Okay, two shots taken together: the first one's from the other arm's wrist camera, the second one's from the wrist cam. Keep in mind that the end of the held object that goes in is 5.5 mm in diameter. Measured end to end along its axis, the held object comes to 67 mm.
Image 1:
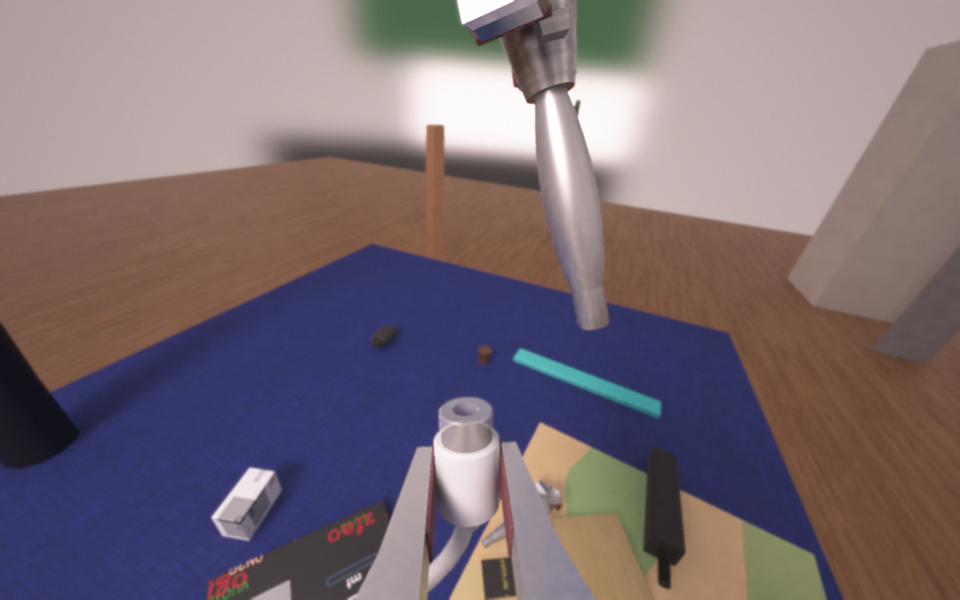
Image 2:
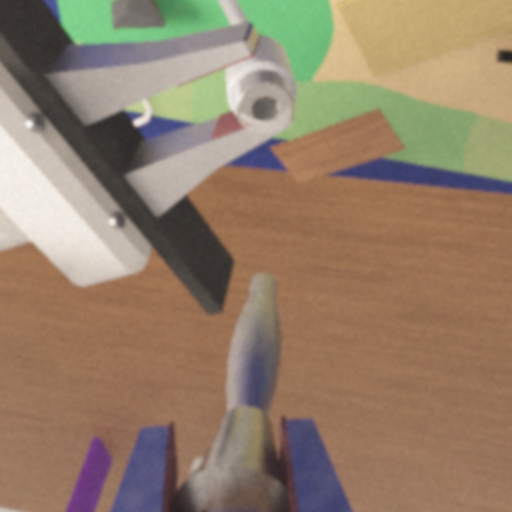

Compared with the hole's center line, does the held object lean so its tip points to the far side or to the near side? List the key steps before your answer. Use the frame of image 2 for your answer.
If it were straight, the held object would be seen about 43° from end-on
It's seen about 32° from end-on
Its back end leans 43 - 32 = 11° to the near side, so its tip points to the far side
Answer: Far side
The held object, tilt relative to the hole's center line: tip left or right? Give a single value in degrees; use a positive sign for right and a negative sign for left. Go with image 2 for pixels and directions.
7
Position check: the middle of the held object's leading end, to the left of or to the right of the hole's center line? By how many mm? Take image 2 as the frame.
Left, 5.6 mm
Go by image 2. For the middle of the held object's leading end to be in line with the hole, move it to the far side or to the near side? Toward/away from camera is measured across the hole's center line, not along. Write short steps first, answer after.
Image 2: tip at (264, 283), hole at (265, 109)
Image 1: tip at (593, 323), hole at (465, 409)
Let g be the gap along the axis, d the offset away from image 2's camera, and s the offset to the right in image 2
s ≈ -5.6 mm
In image 2 it looks 35.6 mm out along the axis: 0.46 g + 0.89 d + 0.04 s = 35.6
In image 1 it looks 13.8 mm out along the axis: 0.87 g - 0.17 d + 0.45 s = 13.8
Solving: g = 24.2 mm, d = 27.8 mm
Answer: Near side
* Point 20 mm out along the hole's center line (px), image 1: (463, 328)
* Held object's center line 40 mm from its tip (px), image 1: (549, 88)
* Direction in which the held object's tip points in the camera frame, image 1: [0.26, 0.94, 0.24]
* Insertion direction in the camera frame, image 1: [0.02, 0.98, 0.19]
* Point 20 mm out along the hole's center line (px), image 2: (274, 157)
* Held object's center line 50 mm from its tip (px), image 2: (238, 488)
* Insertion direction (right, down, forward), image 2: [-0.08, -0.52, 0.85]
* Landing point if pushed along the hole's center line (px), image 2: (256, 214)
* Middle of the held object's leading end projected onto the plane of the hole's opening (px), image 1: (588, 441)
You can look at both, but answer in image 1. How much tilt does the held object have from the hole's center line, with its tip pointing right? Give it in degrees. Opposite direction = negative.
13
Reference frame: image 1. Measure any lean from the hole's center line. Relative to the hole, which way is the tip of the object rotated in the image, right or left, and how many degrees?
Right, 13 degrees
